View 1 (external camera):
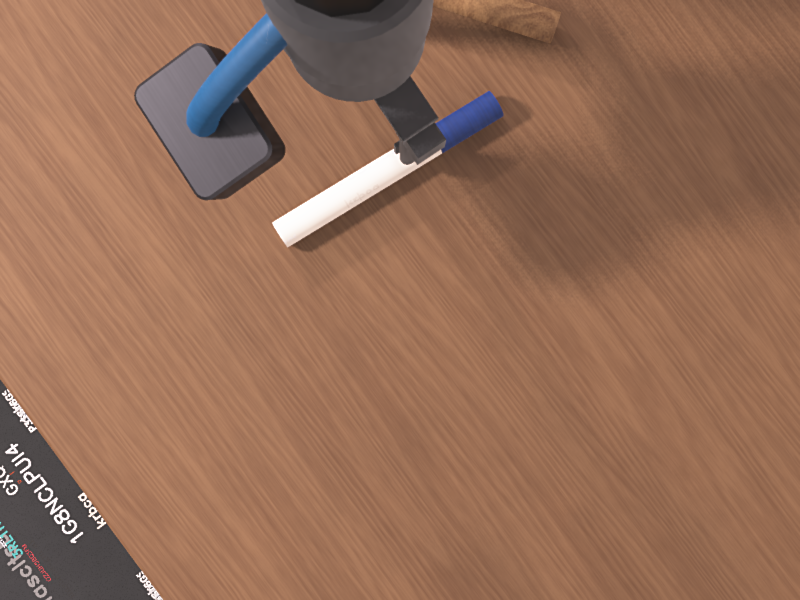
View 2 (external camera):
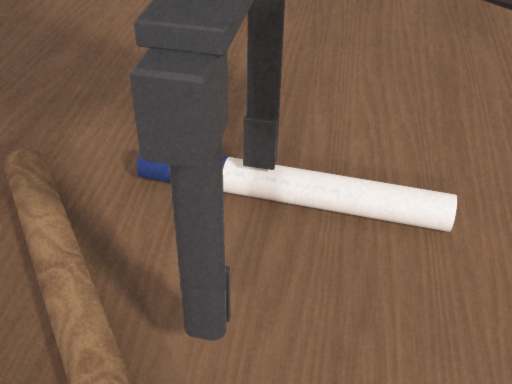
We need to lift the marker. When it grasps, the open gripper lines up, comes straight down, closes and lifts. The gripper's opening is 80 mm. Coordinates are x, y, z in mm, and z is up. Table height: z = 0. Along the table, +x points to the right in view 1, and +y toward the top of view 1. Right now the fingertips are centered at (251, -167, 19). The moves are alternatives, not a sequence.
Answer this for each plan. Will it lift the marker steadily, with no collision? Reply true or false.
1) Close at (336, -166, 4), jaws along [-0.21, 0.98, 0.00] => false
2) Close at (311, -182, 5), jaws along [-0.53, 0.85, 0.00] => true
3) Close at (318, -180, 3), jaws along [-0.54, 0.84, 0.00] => true
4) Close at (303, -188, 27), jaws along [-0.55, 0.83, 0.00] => false
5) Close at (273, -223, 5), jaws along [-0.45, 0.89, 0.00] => true
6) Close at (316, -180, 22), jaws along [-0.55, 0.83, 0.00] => false
